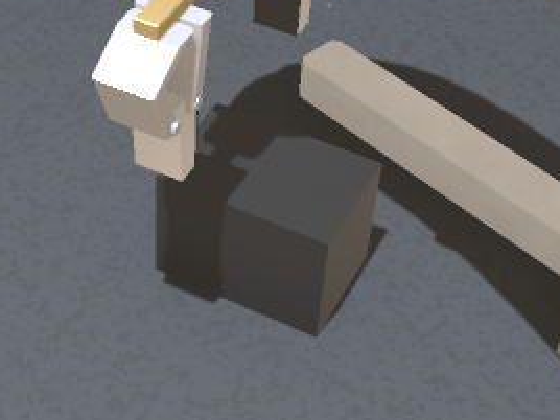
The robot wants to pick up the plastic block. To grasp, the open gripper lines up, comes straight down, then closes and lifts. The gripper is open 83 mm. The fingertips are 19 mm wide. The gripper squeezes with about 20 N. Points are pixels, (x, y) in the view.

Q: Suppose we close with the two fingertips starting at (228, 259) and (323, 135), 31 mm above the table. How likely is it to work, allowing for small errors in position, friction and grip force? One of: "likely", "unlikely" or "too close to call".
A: likely
